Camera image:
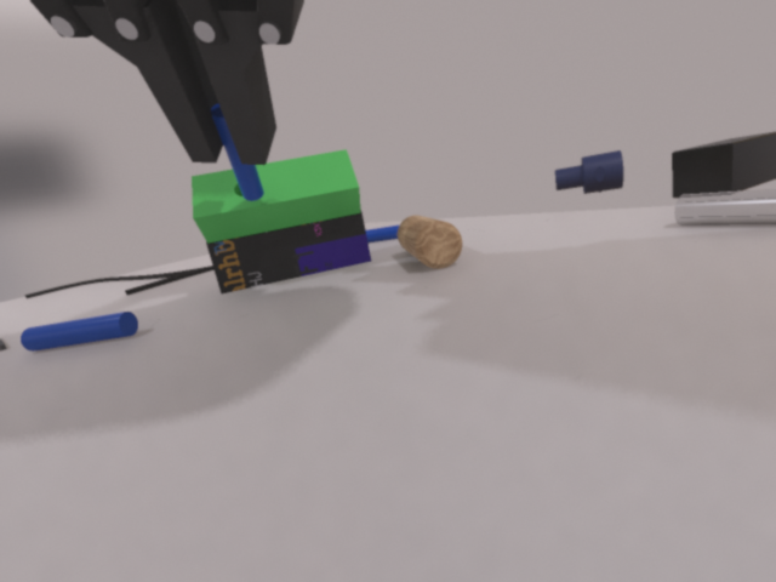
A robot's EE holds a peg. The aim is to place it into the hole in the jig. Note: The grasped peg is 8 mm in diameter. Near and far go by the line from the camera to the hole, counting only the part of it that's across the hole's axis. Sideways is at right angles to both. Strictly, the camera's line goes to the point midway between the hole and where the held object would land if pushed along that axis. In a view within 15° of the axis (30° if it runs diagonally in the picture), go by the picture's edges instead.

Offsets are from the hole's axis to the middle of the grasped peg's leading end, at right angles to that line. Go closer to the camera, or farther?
Farther.

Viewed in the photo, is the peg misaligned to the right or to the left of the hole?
Right

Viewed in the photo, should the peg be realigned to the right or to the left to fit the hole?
Left
